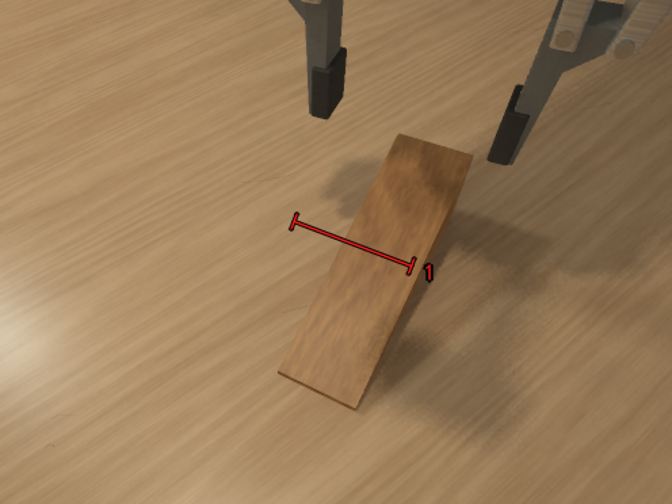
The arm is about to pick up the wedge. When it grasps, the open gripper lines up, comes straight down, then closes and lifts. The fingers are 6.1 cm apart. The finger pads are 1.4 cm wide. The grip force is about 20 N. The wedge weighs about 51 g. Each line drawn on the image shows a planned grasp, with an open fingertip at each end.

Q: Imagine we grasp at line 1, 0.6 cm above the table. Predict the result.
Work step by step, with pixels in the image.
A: Open fingertips: (294, 221) and (411, 266)
Way in: a finger hits the wedge at (440, 227).
Answer: A finger hits the wedge on the way in.
